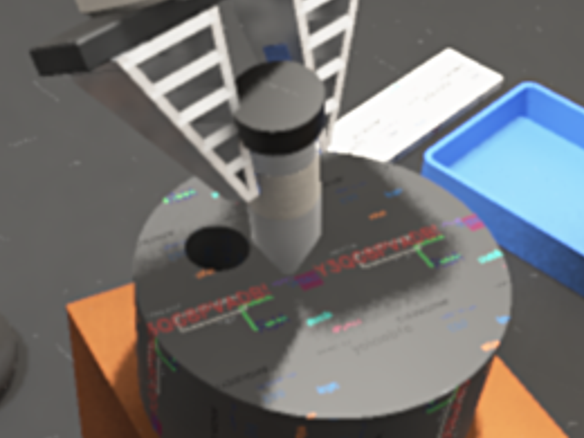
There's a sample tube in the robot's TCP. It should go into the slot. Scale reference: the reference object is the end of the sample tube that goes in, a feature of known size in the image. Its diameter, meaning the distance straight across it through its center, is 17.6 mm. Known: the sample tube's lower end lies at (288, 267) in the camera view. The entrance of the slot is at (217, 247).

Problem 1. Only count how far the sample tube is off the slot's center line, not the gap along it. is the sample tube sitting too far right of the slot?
yes

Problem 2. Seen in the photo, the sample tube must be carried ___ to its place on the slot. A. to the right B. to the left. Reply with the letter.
B

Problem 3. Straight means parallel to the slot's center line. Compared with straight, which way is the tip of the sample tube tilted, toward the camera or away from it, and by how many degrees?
Away from the camera, 9°

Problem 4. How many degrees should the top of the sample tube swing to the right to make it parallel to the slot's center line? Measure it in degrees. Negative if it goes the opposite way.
7

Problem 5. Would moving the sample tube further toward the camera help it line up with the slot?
No

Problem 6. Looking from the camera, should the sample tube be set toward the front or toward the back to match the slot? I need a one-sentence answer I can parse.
It should be set toward the back.

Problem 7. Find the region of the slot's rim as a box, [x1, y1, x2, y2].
[184, 225, 250, 271]

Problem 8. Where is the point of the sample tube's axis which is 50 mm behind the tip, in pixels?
(278, 133)

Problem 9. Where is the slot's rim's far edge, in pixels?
(219, 225)

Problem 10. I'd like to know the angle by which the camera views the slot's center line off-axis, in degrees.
47 degrees

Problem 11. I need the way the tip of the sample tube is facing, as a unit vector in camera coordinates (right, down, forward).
[0.10, 0.51, 0.86]

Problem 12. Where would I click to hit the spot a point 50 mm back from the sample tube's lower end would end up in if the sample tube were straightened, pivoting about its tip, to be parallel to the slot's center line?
(306, 111)

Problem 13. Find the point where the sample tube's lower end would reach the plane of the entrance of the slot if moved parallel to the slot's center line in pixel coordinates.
(286, 287)
